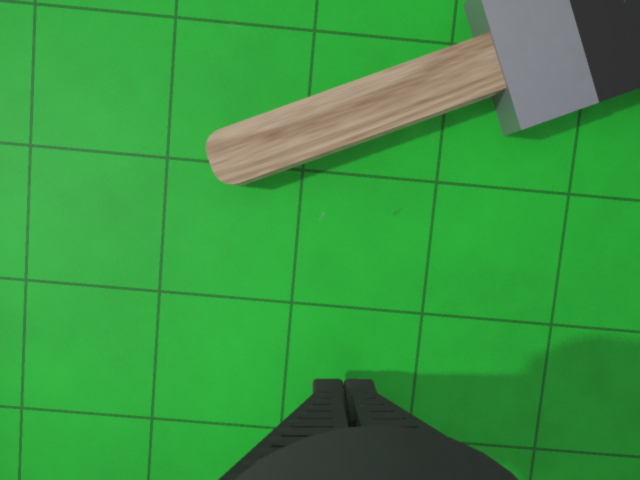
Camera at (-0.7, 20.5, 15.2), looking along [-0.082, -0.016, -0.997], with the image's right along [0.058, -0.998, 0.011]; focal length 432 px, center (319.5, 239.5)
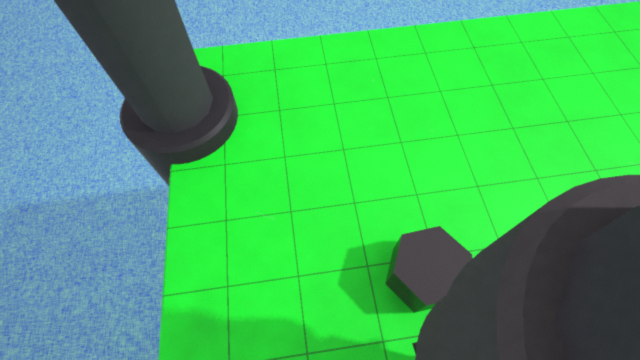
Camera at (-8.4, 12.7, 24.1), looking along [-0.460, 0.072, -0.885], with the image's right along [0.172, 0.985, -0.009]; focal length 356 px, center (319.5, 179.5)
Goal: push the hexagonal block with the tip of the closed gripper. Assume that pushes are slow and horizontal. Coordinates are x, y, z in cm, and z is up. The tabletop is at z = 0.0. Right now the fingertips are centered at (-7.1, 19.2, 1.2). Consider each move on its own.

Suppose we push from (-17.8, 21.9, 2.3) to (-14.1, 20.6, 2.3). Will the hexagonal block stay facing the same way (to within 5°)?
Yes.

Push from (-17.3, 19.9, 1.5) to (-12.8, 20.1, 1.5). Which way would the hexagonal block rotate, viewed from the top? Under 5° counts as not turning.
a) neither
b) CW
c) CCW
a

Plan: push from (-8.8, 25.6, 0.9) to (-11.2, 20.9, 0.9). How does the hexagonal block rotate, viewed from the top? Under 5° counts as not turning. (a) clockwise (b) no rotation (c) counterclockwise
a

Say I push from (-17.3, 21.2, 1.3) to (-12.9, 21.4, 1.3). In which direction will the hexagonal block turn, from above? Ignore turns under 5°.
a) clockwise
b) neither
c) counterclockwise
a

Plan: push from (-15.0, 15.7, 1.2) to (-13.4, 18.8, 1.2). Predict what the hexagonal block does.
It slides along with almost no turn.

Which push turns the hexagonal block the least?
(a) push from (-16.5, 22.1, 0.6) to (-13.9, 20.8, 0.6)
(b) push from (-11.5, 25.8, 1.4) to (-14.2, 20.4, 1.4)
(a)
